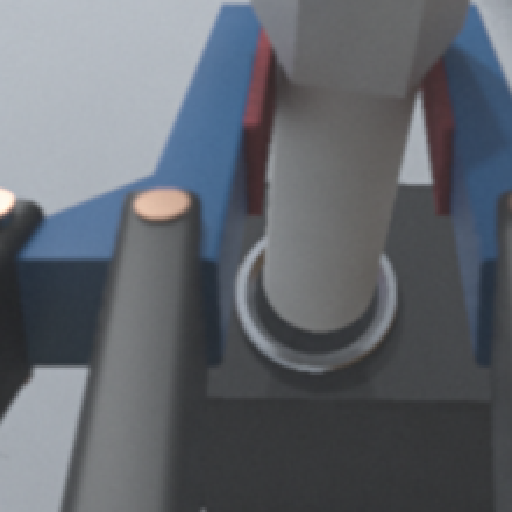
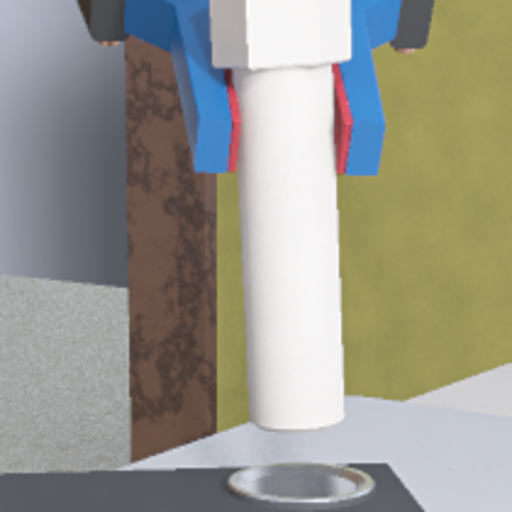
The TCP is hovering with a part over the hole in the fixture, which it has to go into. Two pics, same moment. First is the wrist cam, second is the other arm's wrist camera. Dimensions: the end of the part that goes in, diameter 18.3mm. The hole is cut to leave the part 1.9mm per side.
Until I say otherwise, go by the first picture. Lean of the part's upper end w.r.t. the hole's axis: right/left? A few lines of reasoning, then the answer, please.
Tip at (319, 280)
50 mm back along its center line: (344, 105)
If it were straight, that would be at (325, 106)
The difference has a component of 18.6 px right
At about 7.64 px/mm, that's 18.6 / 7.64 = 2.4 mm
Its upper end leans asin(2.4 / 50) = 3° that way, so its tip points left
Final answer: Right
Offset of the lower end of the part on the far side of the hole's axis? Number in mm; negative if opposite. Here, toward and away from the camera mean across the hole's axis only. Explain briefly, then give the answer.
The first picture: tip at (319, 280), hole at (316, 289)
The second picture: tip at (297, 422), hole at (301, 480)
Let g be the gap along the axis, d the offset away from the first picture's camera, and s the offset to the right in the first picture
s ≈ 0.3 mm
In the first picture it looks 1.5 mm out along the axis: 0.43 g + 0.9 d = 1.5
In the second picture it looks 11.2 mm out along the axis: 0.96 g - 0.26 d - 0.04 s = 11.2
Solving: g = 10.7 mm, d = -3.5 mm
Final answer: -3.5
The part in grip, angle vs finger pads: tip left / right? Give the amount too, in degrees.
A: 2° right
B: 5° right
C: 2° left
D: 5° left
D
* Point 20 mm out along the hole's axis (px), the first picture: (318, 233)
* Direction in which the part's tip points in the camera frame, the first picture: [-0.08, 0.66, 0.74]
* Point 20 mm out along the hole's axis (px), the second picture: (301, 378)
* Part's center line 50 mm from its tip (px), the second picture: (286, 162)
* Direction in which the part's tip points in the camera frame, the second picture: [0.06, 0.97, 0.23]
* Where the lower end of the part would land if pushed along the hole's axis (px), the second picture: (296, 475)
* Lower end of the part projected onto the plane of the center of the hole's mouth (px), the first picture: (318, 309)
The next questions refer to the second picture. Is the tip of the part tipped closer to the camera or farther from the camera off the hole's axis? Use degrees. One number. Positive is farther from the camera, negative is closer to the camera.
1
